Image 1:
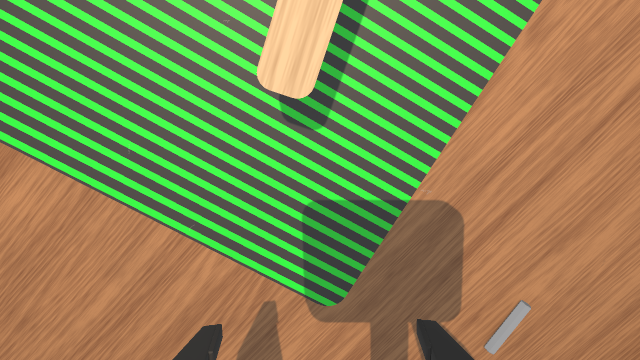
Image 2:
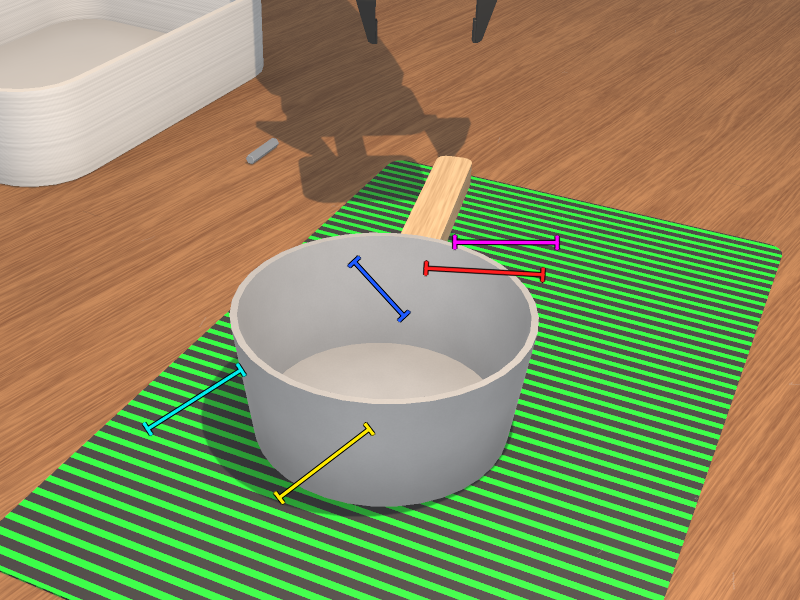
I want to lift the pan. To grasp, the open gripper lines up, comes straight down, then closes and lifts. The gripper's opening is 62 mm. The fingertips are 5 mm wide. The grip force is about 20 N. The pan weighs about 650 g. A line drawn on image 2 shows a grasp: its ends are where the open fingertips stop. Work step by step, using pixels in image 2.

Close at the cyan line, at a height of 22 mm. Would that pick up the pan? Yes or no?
Open fingertips: [147, 429] and [241, 369]
Way in: a finger hits the pan at [236, 293].
Answer: No
